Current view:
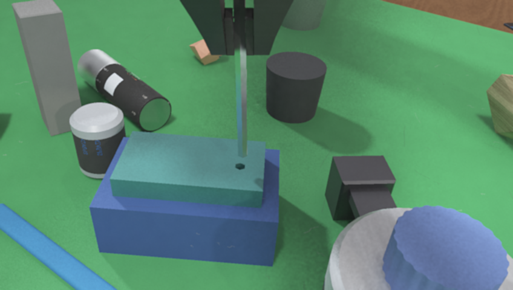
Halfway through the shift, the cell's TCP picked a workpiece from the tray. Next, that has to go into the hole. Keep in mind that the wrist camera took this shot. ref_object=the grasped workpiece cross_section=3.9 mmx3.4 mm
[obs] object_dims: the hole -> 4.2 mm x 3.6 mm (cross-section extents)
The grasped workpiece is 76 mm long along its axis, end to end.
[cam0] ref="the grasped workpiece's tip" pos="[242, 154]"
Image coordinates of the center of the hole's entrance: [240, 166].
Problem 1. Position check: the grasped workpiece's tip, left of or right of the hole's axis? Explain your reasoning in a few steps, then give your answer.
Tip at [242, 154], hole at [240, 166]
Gap along the axis ≈ 7.0 mm
Pushed straight in, it lands at [241, 169]
Its miss has a component of 1.9 px right
Scale that way ≈ 2.6 px/mm
Offset = 1.9 / 2.6 = 0.7 mm
So: right

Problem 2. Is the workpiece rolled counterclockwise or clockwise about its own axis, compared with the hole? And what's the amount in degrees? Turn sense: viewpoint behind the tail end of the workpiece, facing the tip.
Can't tell exactly from this view: probably between 3° clockwise and 34° counterclockwise. I'd look again from closer, or from another side.

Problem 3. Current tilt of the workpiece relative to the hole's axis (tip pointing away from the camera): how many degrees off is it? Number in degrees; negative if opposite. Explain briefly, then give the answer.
If it were straight, the workpiece would be seen about 52° from end-on
It's seen about 44° from end-on
Its tail end leans 52 - 44 = 8° towards the camera, so its tip points away from the camera
So: 8

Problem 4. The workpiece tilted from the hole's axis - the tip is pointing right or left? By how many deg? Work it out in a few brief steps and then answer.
Tip at [242, 154]
50 mm back along its center line: [240, 36]
If it were straight, that would be at [250, 26]
The difference has a component of 9.2 px left
At about 3.32 px/mm, that's 9.2 / 3.32 = 2.8 mm
Its tail end leans asin(2.8 / 50) = 3° that way, so its tip points right
So: 3° right

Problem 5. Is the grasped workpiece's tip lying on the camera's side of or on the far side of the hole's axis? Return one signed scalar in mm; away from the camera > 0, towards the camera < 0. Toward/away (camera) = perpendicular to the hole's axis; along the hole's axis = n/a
-1.6
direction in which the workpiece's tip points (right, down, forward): [-0.01, 0.71, 0.70]
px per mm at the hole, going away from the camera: 1.7
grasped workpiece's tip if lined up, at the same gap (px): [241, 151]
